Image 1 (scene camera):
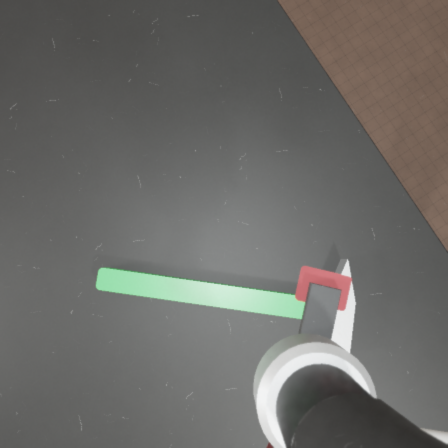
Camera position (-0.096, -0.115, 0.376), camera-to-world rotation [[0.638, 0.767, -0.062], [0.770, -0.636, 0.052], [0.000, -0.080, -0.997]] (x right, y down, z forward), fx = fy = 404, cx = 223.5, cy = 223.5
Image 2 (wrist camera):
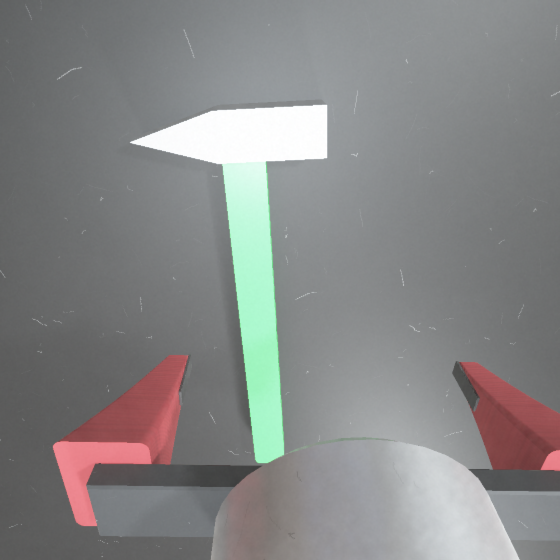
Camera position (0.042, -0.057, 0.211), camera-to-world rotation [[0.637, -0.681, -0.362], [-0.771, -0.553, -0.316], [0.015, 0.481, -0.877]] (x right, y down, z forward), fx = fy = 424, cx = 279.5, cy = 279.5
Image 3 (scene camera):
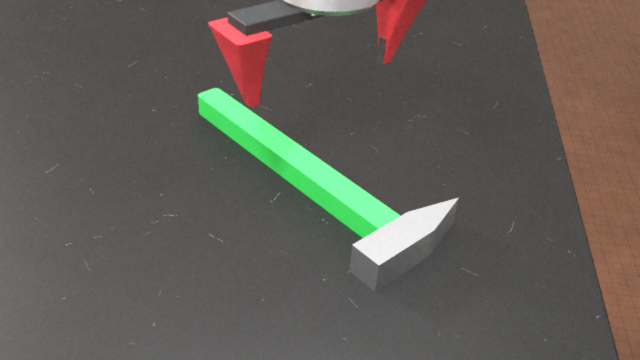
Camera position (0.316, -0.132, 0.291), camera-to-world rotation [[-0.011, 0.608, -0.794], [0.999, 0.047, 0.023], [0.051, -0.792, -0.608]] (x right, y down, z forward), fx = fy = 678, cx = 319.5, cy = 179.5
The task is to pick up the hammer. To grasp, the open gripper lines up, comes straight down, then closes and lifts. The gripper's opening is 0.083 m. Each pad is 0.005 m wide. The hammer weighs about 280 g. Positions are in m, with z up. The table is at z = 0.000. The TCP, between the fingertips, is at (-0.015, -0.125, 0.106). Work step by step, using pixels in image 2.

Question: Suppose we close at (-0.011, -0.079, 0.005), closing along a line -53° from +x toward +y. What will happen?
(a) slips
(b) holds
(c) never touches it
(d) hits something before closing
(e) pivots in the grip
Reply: Open fingertips: (153, 173) and (323, 179)
Their height above the table: 0.005 m
Way in: clear.
The fingers overlap it by 0.012 m from their tips.
Width at the pads: 0.019 m
Once gripped, the pads press on it head-on.
Weight: about 280 g
Center of mass: (250, 166), 0.008 m horizontally from the middle of where it's gripped
The pads can hold that.
Answer: b
